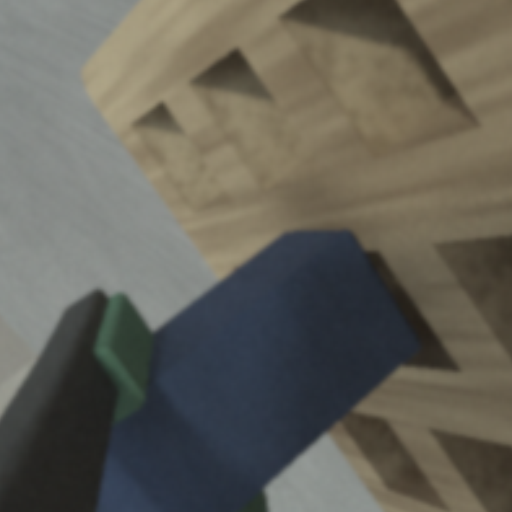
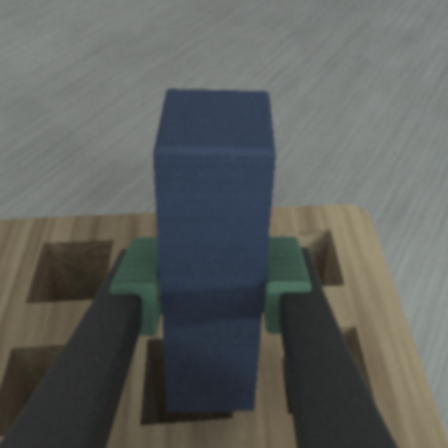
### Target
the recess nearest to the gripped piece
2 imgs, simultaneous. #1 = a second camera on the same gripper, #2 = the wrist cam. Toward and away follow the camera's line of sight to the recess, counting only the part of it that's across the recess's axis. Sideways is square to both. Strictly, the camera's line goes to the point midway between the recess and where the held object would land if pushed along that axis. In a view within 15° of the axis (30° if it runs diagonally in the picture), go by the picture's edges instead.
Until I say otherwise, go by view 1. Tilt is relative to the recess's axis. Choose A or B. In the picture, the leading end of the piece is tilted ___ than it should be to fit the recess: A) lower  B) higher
A
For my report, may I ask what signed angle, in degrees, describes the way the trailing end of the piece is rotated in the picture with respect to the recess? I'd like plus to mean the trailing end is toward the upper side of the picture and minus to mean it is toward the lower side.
+2°
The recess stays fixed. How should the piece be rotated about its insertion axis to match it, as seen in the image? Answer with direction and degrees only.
counterclockwise 3 degrees
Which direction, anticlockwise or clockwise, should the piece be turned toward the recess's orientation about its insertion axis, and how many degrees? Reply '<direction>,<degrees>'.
anticlockwise,3
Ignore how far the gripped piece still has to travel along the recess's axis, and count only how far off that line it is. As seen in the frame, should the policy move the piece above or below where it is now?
Below
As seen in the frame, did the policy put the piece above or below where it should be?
Above
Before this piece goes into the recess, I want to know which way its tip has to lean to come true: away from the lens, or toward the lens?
Away from the lens
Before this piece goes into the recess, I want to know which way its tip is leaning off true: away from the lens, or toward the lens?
Toward the lens
